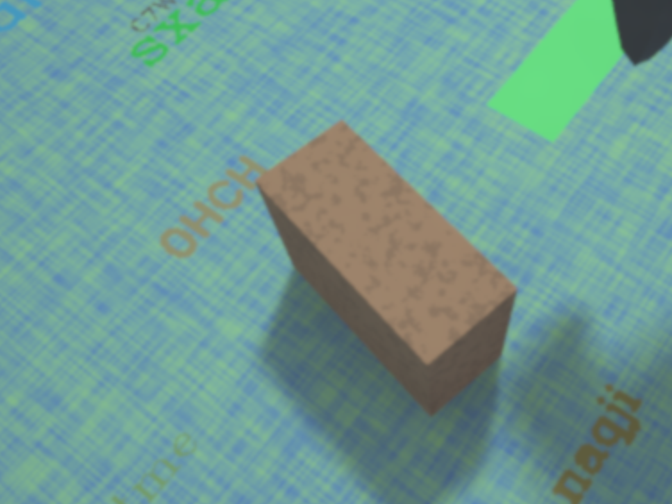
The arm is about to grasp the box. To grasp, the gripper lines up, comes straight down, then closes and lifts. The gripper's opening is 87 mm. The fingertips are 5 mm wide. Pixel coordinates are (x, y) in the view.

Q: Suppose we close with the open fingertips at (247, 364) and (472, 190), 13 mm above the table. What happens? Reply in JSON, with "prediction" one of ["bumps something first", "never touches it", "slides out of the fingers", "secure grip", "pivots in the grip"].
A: {"prediction": "secure grip"}
